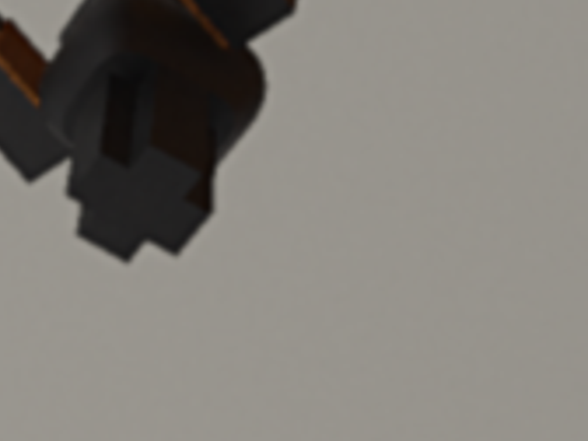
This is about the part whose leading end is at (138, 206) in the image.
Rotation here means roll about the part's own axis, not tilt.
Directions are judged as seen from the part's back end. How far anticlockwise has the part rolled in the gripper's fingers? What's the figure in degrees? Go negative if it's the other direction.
-19
